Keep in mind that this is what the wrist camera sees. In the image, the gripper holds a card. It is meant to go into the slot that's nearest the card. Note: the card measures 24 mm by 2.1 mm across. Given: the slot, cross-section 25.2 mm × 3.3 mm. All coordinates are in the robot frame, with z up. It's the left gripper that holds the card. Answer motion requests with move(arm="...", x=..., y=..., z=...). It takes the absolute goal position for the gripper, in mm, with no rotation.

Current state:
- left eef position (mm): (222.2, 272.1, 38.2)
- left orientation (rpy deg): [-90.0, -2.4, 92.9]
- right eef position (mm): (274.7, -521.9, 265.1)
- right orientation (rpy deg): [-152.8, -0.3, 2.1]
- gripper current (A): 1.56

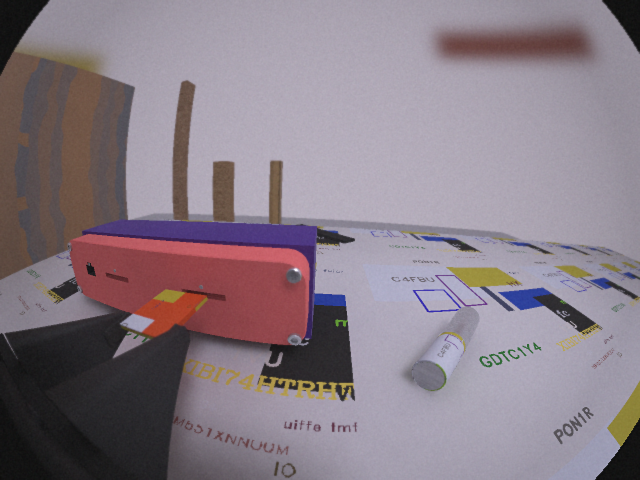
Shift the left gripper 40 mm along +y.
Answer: move(arm="left", x=222.2, y=312.1, z=38.2)
